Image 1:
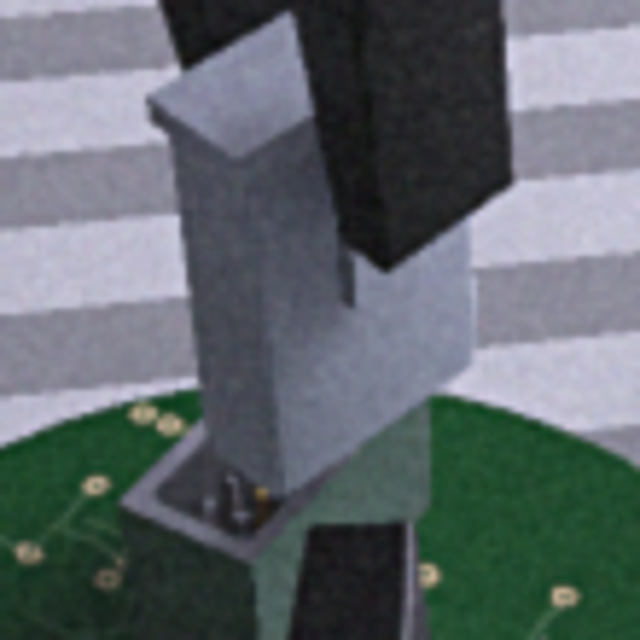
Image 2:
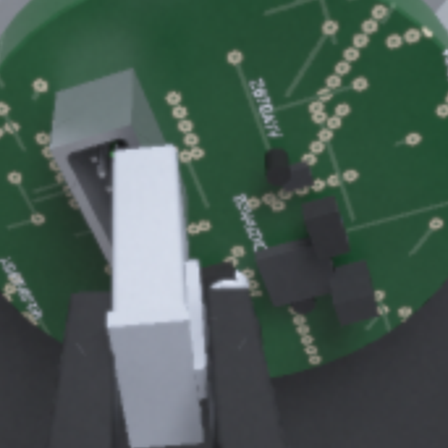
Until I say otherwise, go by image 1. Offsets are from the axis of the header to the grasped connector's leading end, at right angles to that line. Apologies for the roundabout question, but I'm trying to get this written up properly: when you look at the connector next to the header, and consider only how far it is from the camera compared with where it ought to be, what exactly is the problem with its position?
It's too close to the camera

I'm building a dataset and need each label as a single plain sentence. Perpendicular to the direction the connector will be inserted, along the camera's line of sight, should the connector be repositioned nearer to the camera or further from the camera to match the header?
It should be repositioned further from the camera.

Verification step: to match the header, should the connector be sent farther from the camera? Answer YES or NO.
YES

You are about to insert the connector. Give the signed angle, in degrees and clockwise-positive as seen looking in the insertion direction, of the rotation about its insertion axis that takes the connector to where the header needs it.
-14°

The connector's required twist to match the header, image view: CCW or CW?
CCW

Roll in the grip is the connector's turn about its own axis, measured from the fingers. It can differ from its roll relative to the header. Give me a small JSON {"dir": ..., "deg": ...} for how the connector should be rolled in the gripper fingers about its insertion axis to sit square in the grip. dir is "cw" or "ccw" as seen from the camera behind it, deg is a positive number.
{"dir": "cw", "deg": 4}

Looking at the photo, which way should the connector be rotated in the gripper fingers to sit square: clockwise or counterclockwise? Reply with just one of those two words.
clockwise

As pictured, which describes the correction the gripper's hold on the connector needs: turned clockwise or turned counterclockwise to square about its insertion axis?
It needs to be turned clockwise.

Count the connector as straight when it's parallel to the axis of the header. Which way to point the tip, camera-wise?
Toward the camera.

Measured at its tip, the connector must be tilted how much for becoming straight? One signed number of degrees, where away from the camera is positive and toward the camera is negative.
-2°

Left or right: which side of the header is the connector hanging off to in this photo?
right

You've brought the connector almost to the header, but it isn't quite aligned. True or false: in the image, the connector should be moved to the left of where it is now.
True
